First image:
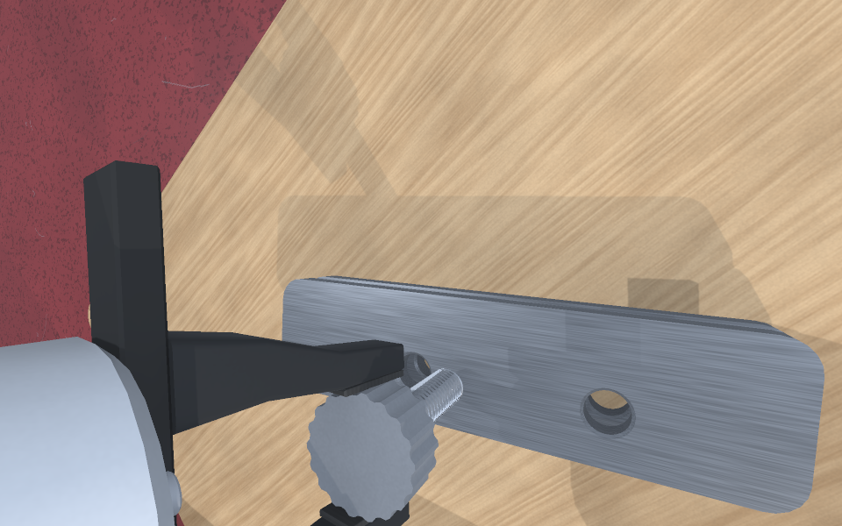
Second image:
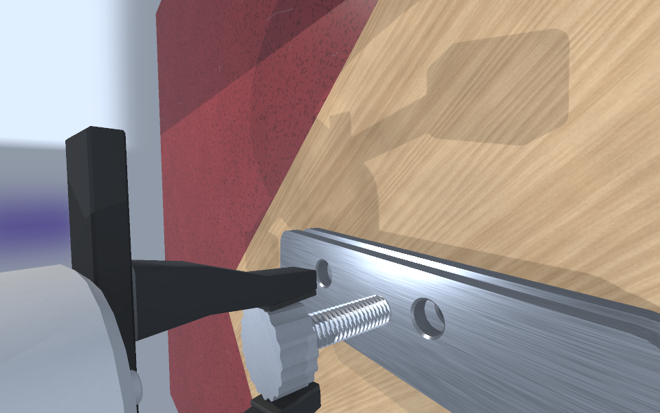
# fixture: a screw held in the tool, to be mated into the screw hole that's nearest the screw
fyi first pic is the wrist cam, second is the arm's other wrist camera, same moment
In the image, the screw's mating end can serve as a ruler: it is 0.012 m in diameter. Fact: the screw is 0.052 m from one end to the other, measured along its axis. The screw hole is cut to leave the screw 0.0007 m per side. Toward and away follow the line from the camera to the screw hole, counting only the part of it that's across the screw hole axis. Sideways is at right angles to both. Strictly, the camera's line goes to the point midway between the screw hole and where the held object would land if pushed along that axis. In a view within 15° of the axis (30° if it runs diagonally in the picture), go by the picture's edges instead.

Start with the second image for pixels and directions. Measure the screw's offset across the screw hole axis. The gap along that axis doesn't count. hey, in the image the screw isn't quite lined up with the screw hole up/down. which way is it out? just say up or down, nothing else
up

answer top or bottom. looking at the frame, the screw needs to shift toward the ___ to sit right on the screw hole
bottom

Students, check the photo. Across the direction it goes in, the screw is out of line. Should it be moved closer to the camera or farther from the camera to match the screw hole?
Closer
